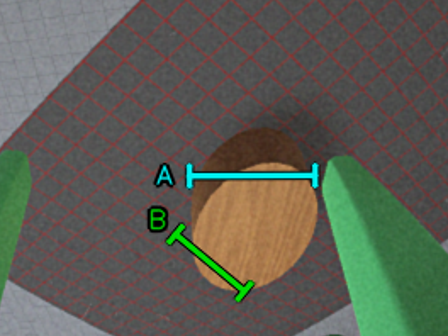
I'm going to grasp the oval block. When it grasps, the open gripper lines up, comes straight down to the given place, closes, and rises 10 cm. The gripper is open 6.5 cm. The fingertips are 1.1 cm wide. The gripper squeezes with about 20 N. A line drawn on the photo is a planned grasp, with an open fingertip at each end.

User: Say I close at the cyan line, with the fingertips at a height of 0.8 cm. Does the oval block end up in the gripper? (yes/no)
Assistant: yes
